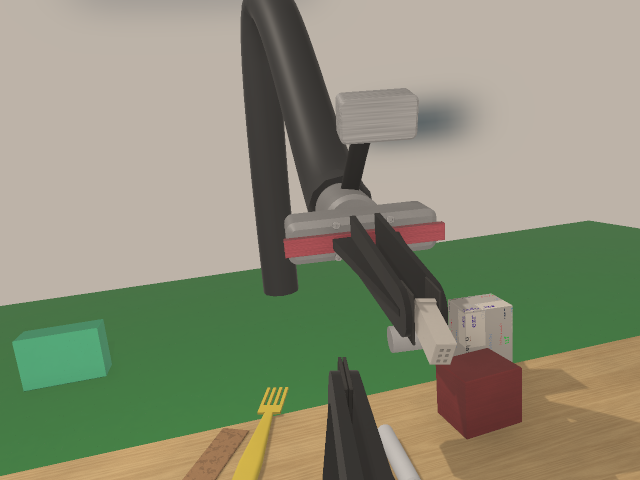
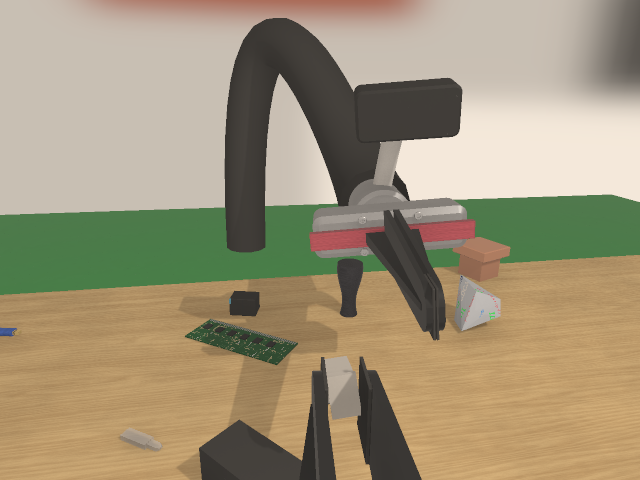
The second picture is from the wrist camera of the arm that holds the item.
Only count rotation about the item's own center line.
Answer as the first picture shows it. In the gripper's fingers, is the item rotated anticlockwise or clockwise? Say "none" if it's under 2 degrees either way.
clockwise
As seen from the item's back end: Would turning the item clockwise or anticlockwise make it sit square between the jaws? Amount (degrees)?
clockwise, 8 degrees
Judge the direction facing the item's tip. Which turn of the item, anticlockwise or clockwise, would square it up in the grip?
anticlockwise
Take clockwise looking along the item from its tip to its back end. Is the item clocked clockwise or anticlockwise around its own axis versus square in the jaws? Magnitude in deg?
clockwise, 8 degrees
